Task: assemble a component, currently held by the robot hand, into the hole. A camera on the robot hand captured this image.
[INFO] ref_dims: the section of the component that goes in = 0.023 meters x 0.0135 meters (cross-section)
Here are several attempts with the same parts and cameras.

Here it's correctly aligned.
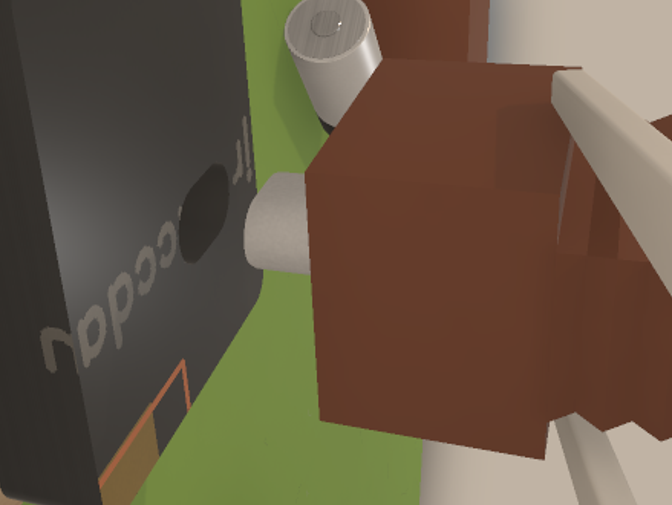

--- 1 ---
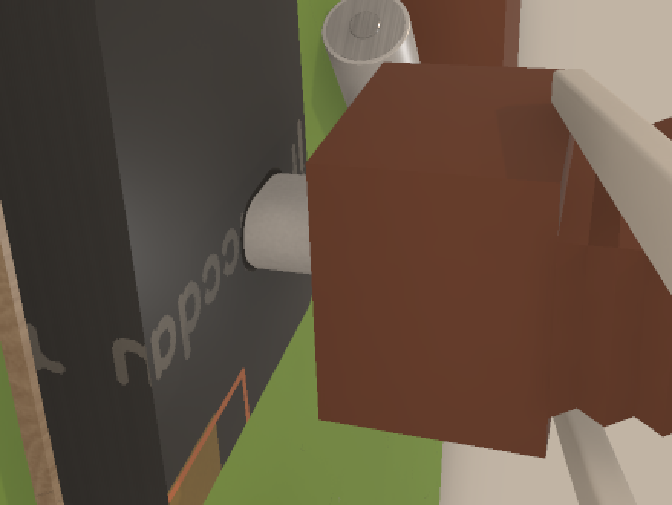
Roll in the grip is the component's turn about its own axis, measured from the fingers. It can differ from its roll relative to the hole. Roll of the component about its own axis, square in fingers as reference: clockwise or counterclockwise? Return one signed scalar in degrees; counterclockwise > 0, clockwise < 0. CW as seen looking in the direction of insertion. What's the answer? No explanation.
-2
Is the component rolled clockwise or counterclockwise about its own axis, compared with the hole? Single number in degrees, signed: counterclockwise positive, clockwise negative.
-2
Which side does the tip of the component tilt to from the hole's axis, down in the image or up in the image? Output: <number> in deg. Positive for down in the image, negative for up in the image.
0
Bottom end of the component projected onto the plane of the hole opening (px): (263, 218)

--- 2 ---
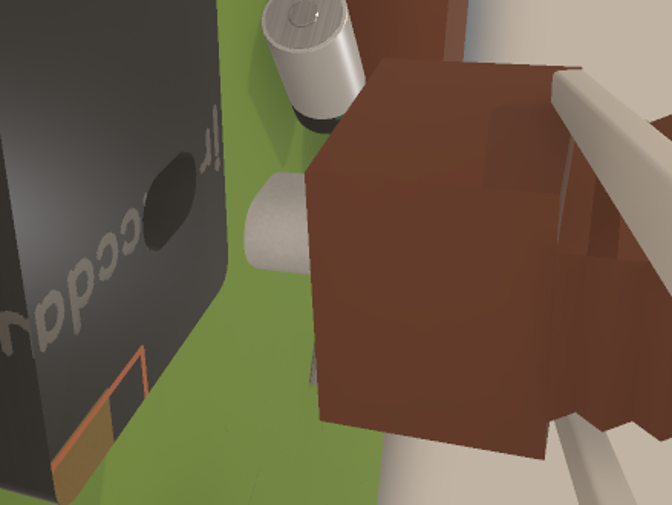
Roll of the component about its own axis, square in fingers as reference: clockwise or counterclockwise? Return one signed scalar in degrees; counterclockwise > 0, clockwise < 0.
0
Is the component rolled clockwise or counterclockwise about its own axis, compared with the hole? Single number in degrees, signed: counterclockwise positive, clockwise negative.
0
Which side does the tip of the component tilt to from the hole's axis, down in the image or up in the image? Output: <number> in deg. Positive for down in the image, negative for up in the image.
3
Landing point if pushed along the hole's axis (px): (174, 204)

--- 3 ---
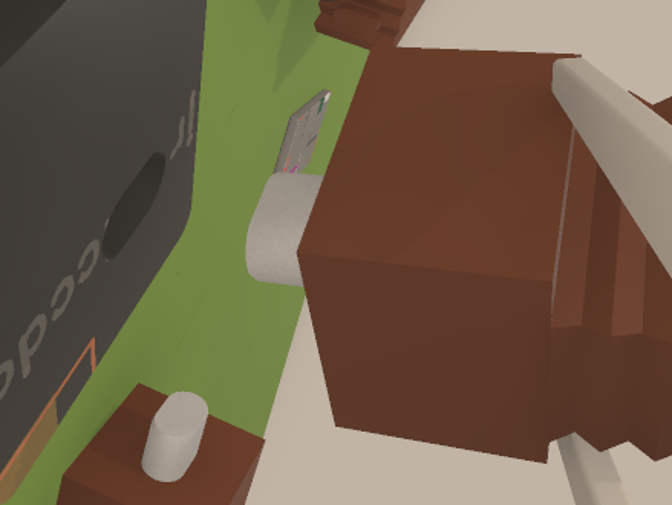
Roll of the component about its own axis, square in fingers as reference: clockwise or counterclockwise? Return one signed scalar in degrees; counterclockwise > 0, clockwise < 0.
18
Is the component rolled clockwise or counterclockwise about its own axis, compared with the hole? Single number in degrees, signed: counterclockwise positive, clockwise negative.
1
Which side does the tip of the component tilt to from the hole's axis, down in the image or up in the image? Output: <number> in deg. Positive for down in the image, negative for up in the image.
15
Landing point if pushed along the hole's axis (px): (153, 180)

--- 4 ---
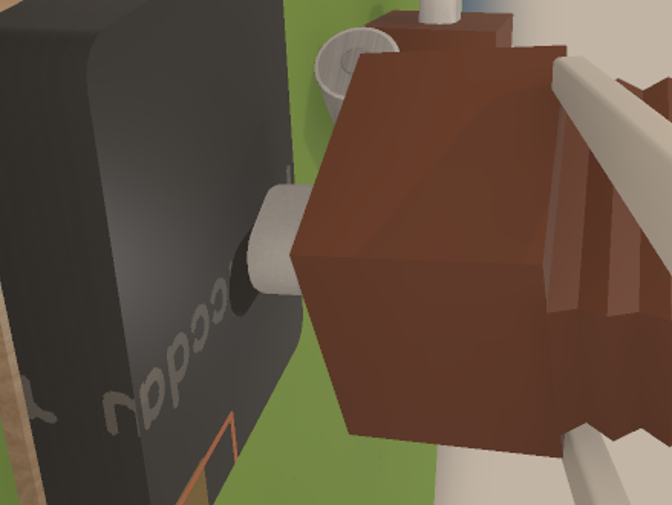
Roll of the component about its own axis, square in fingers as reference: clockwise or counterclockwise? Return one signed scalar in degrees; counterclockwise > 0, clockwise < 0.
17
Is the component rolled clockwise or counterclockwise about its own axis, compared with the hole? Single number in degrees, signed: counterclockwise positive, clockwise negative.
17
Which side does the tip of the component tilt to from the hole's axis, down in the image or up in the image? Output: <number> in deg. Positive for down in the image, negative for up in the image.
4
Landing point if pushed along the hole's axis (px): (250, 235)

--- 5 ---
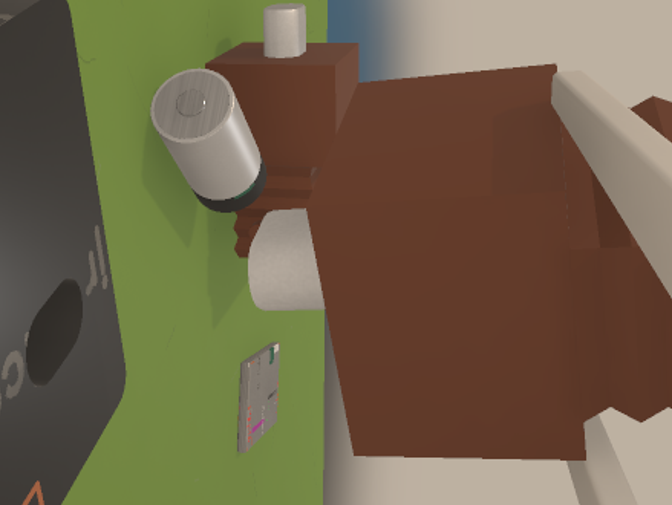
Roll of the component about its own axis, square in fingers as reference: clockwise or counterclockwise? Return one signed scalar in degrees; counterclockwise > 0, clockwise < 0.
0
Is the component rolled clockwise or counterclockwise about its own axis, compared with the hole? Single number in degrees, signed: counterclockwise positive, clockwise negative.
0
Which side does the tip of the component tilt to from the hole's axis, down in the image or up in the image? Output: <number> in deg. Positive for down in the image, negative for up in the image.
6
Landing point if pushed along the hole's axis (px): (65, 246)

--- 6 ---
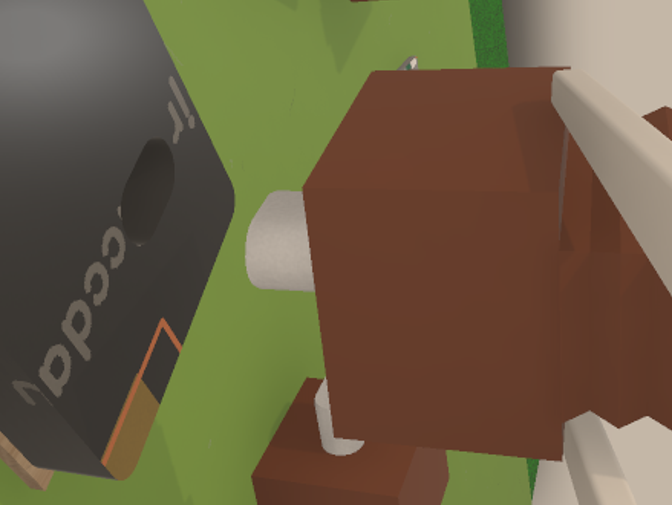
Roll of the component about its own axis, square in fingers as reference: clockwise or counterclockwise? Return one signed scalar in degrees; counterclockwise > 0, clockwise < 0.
0
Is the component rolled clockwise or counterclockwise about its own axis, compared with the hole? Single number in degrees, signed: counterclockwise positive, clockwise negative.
-22
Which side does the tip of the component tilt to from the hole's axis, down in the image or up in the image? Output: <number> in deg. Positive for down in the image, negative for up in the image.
0
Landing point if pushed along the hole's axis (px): (126, 233)

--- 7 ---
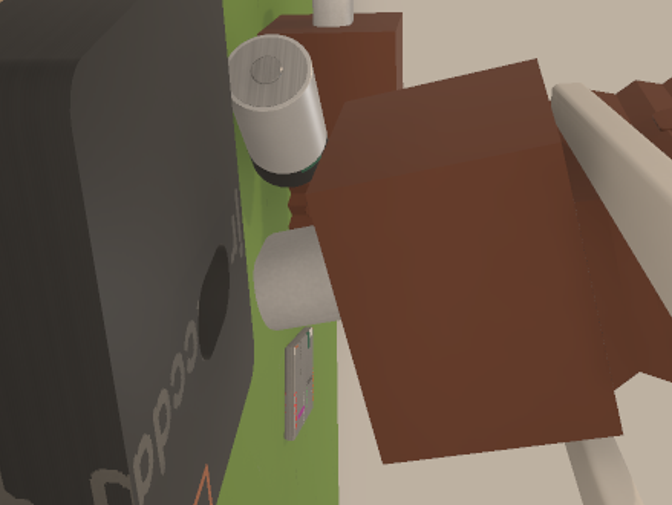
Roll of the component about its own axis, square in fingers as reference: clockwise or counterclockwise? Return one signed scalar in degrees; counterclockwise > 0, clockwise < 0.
-7
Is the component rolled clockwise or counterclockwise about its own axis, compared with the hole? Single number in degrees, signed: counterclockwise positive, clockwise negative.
-7
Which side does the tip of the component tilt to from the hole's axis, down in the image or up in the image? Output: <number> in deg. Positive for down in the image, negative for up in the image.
11
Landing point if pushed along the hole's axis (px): (223, 279)
